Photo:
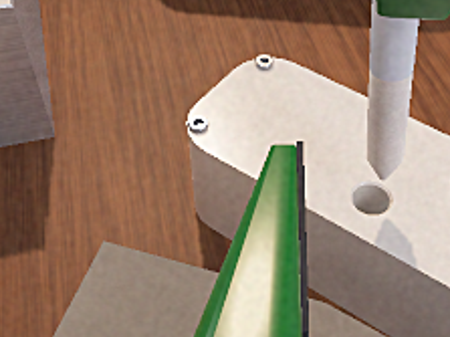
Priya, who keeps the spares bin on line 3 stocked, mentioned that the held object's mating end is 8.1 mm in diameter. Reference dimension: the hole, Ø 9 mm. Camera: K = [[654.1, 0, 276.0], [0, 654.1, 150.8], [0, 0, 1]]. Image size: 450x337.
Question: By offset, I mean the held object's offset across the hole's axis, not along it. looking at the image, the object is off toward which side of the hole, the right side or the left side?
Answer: the right side

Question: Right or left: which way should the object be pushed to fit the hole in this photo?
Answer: It should be pushed to the left.

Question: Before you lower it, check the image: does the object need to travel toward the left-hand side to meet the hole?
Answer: Yes

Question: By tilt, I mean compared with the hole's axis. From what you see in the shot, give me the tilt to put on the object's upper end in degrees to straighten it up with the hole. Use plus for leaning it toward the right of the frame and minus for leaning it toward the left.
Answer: 6°

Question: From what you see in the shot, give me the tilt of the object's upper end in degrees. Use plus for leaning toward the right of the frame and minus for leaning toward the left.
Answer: -6°

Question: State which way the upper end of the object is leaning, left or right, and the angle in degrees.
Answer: Left, 6 degrees
